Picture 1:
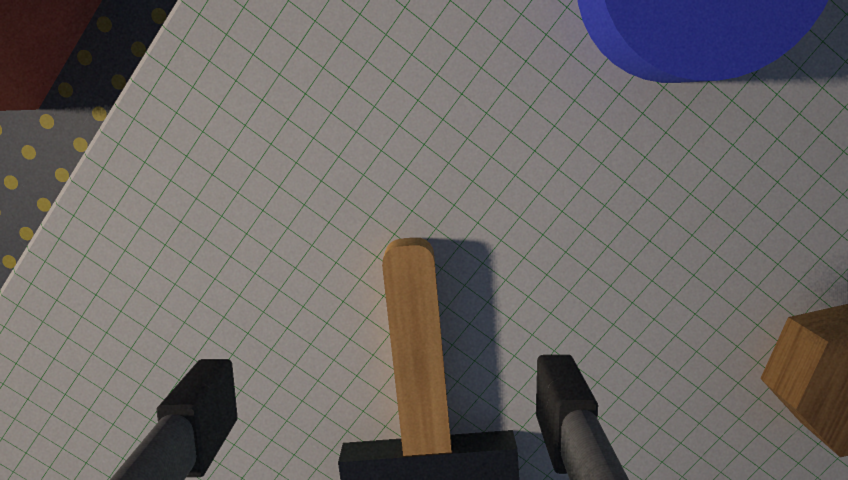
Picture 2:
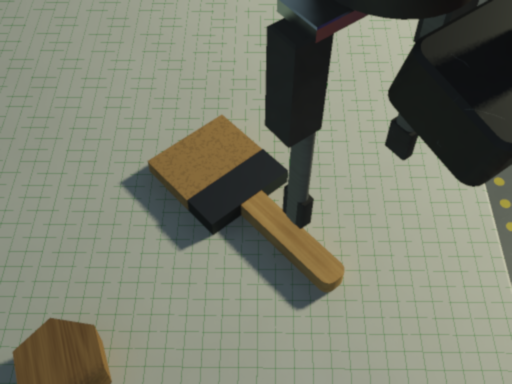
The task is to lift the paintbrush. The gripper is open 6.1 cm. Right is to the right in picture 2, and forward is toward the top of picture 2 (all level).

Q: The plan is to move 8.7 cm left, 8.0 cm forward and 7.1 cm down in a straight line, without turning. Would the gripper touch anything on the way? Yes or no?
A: No
